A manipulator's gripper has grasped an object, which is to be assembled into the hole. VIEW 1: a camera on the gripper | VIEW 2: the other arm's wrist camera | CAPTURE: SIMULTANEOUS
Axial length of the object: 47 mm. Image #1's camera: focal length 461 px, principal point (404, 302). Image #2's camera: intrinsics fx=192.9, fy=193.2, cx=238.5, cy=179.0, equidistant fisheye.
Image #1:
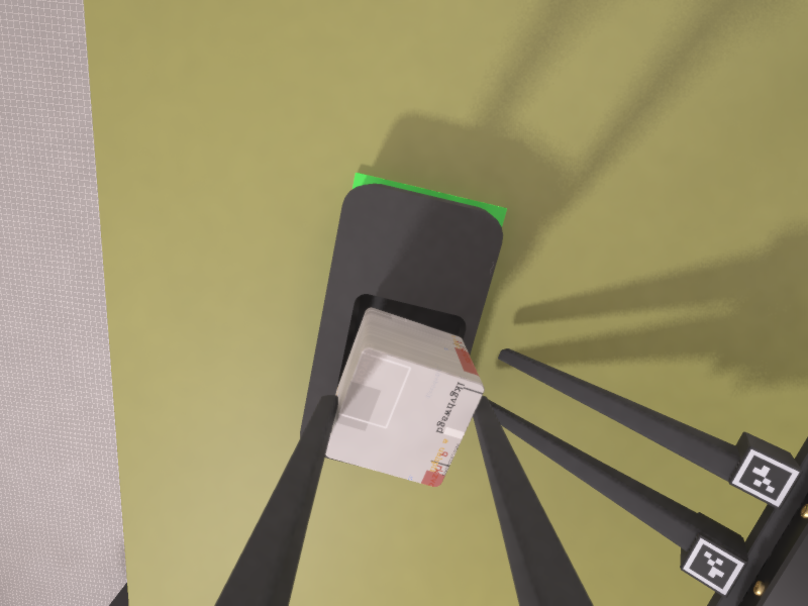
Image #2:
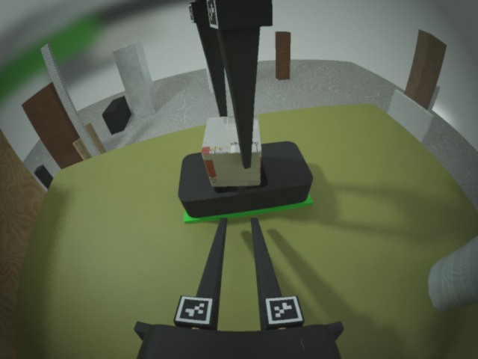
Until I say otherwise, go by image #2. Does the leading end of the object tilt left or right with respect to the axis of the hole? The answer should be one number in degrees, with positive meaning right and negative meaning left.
0
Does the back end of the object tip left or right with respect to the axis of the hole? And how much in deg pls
0°
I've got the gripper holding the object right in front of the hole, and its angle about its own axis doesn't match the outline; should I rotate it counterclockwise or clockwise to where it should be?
Rotate it 8° counterclockwise.
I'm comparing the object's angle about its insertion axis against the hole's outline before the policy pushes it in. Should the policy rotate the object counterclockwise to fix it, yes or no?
Yes.
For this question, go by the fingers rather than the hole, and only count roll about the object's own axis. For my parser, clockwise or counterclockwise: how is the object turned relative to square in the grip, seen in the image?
clockwise
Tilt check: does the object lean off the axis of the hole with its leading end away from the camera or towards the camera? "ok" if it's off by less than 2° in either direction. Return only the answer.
Away
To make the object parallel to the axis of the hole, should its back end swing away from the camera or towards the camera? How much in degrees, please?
Away, 8°
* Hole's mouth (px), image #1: (400, 357)
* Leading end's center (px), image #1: (398, 367)
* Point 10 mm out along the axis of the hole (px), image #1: (398, 365)
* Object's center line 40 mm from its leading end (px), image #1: (402, 411)
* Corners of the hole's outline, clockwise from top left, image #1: (356, 291), (469, 318), (440, 418), (335, 393)
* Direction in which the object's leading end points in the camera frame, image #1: [-0.05, -0.29, 0.95]
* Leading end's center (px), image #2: (235, 167)
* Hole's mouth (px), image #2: (238, 170)
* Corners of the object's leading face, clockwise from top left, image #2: (215, 151), (257, 149), (260, 185), (211, 187)
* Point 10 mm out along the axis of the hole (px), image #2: (238, 163)
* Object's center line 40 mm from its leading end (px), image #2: (232, 138)
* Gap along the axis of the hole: 6.3 mm
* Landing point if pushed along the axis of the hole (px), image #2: (236, 171)
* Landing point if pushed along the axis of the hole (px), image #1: (400, 362)
